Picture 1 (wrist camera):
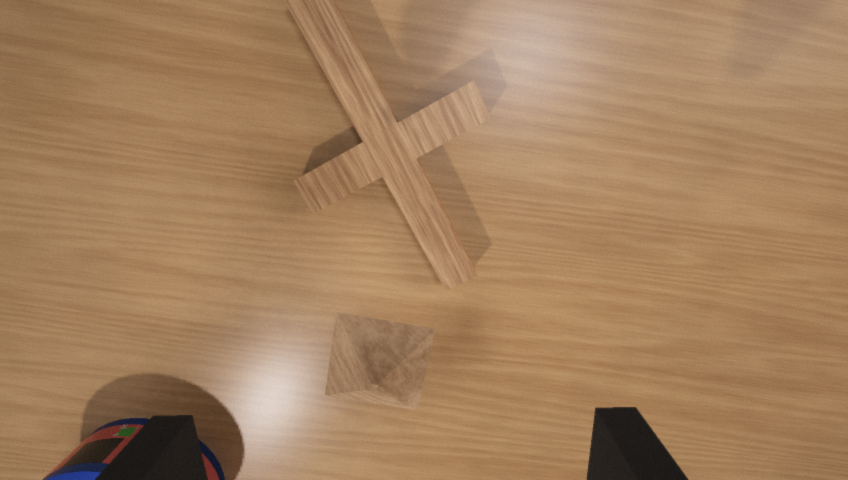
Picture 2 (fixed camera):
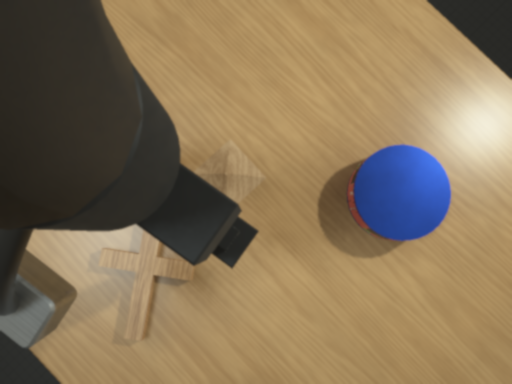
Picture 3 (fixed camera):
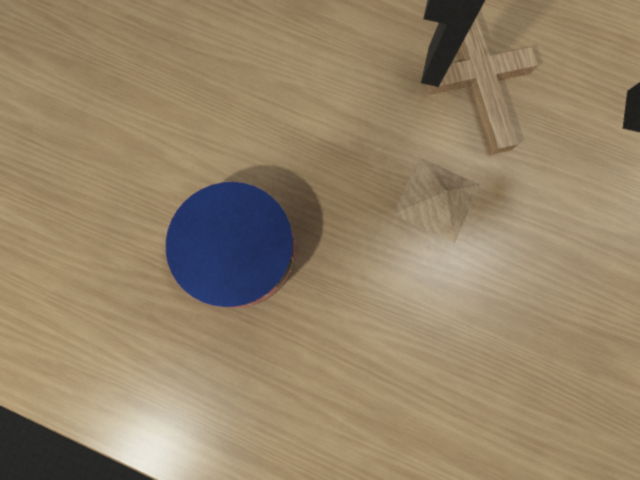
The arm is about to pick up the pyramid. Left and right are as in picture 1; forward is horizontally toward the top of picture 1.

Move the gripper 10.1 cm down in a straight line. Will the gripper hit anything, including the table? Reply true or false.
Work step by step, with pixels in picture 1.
Path of the gripper's tip: [395, 441] to [409, 286]
Height above the table: 9.6 cm to -0.5 cm
After 9.7 cm, a finger hits the table at [515, 306].
Answer: true
